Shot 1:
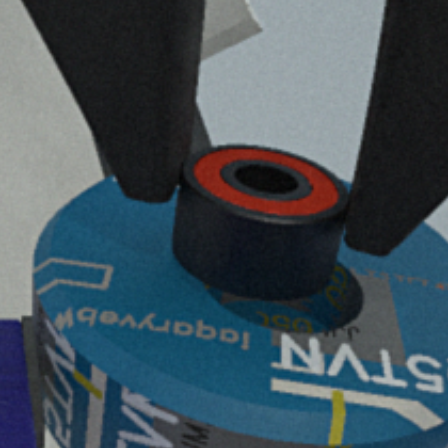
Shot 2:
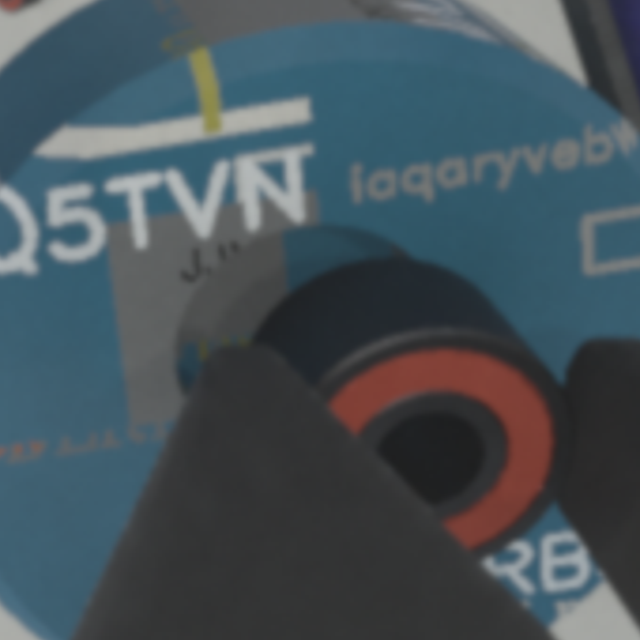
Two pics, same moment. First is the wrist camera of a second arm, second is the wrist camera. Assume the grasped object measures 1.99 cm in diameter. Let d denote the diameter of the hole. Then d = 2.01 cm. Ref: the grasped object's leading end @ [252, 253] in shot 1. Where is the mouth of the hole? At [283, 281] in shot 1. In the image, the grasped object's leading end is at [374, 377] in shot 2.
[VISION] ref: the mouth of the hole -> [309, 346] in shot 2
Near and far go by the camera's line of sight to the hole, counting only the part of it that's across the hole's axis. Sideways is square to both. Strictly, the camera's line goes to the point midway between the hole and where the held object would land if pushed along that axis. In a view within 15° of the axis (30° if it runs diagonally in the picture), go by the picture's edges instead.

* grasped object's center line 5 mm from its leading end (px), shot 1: [259, 216]
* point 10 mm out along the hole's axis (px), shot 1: [298, 207]
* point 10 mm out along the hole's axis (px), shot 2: [358, 423]
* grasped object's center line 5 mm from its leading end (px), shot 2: [400, 416]
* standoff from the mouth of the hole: 1.8 mm
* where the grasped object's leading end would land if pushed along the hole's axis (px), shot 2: [365, 364]
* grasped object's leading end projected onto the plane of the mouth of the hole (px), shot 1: [250, 266]
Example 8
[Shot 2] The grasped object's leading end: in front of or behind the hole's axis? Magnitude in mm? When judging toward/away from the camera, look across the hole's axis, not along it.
behind, 3.7 mm
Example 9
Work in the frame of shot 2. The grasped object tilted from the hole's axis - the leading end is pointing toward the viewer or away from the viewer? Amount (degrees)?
toward, 1°
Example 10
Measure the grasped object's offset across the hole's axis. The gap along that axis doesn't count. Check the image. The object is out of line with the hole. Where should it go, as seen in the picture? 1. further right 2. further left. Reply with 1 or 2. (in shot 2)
2
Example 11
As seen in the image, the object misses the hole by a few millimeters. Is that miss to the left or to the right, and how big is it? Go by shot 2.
To the right, 2.7 mm
